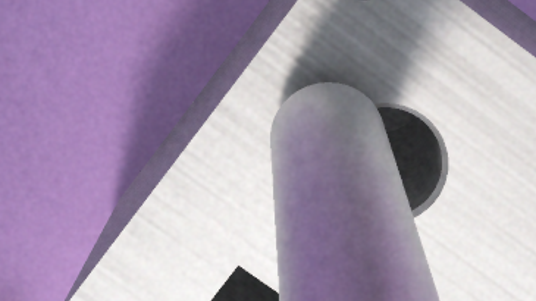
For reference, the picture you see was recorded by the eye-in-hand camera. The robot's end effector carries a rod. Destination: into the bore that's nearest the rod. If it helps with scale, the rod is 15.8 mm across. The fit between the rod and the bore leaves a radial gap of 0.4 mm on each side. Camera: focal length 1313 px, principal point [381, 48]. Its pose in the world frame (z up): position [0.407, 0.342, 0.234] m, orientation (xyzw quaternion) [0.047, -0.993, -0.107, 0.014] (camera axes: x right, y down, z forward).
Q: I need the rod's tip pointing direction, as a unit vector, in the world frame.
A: [0.09, -0.04, -1.00]
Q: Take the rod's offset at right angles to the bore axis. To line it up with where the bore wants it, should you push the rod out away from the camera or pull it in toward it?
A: Push out
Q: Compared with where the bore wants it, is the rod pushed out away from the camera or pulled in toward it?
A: Pulled in
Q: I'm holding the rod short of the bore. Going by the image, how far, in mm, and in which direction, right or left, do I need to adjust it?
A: 8.0 mm, right
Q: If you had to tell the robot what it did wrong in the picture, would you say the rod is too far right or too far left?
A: I'd say it's too far left.
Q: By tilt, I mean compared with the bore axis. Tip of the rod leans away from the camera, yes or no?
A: No
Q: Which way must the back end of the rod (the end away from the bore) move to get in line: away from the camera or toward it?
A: Toward it
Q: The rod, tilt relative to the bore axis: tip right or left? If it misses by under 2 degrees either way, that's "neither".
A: left
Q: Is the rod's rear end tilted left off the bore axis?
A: no
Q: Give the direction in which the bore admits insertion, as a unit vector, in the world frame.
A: [0.00, 0.00, -1.00]
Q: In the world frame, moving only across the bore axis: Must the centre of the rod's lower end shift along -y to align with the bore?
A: no
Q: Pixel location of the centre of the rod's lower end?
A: [327, 137]
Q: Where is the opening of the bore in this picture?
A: [384, 164]
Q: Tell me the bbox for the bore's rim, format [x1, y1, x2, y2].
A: [327, 108, 442, 219]
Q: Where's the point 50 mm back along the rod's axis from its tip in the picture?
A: [357, 299]
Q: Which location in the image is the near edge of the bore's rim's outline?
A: [385, 108]
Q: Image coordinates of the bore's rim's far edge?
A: [384, 219]
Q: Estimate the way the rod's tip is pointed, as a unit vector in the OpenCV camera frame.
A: [-0.10, -0.26, 0.96]
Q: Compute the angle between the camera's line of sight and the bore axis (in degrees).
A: 18 degrees
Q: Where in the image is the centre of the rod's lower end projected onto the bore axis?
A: [385, 176]
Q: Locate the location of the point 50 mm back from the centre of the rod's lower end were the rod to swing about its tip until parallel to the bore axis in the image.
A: [316, 277]
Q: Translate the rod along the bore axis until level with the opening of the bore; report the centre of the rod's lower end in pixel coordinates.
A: [328, 126]
